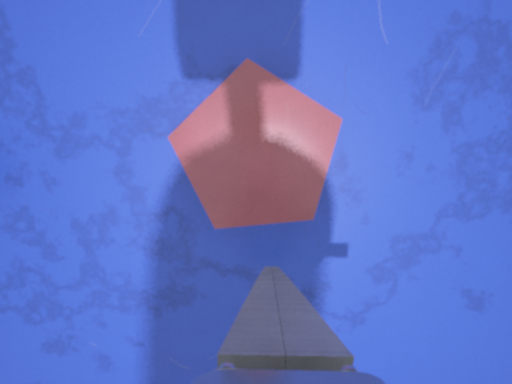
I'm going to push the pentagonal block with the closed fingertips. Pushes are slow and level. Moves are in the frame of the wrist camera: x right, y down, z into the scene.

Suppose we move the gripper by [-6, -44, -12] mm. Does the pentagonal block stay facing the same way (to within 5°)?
Yes.

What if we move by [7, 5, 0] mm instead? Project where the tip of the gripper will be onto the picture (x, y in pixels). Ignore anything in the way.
[283, 280]

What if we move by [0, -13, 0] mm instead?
[271, 250]
